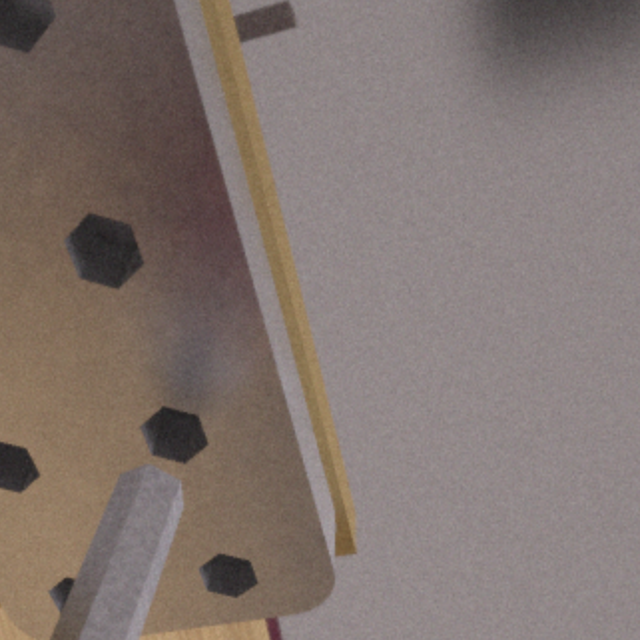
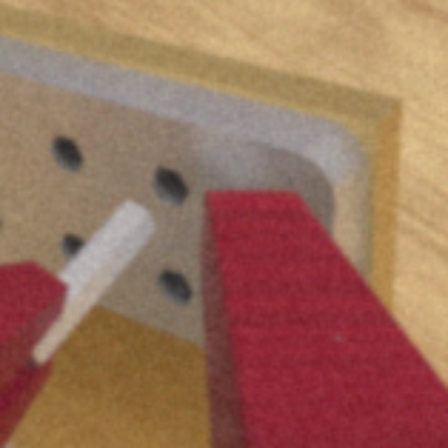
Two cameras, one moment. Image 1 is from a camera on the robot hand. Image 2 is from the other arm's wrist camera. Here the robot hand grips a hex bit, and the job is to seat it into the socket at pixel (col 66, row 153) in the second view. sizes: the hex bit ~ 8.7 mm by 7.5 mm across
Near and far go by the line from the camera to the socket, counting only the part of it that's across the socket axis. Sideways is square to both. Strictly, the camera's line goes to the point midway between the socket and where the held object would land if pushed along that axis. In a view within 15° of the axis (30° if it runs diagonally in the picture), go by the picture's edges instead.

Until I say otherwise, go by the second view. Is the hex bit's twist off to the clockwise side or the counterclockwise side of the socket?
clockwise

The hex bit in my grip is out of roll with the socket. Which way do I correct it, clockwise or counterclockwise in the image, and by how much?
Counterclockwise, by 15°.

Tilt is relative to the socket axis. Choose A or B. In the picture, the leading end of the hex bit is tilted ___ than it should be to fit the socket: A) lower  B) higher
B

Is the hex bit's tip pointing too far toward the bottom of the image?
No

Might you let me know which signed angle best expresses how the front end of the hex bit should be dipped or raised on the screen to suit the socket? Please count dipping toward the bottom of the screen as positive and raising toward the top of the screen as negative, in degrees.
+7°

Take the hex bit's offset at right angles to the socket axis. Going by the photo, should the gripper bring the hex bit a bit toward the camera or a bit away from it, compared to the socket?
A bit away from the camera, 17 mm.

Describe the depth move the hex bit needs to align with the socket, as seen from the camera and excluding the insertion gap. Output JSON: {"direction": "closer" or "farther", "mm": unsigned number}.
{"direction": "farther", "mm": 17}

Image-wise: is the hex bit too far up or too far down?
Too far down
